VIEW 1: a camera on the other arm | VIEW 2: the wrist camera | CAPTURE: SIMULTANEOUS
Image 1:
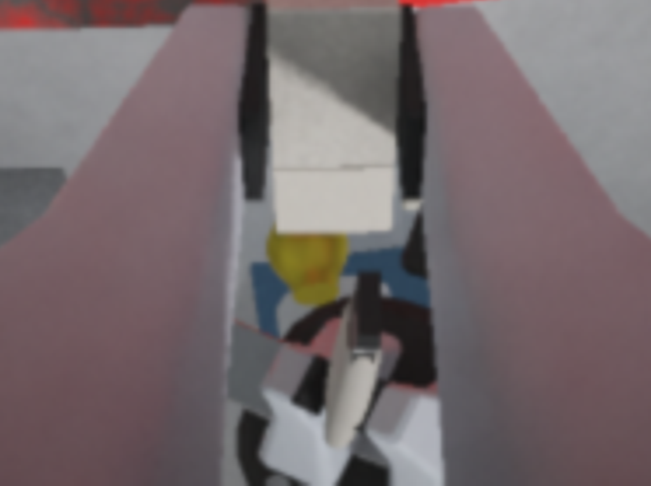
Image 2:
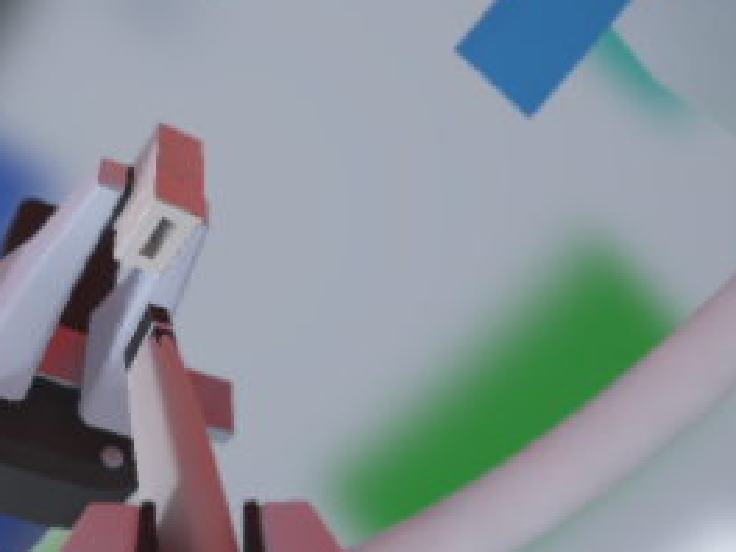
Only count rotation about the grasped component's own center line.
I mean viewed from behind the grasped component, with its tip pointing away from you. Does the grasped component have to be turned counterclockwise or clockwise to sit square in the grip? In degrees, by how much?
counterclockwise, 26°

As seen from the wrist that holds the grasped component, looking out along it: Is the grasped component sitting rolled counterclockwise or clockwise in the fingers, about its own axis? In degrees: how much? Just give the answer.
clockwise, 26°

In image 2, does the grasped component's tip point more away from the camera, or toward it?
away
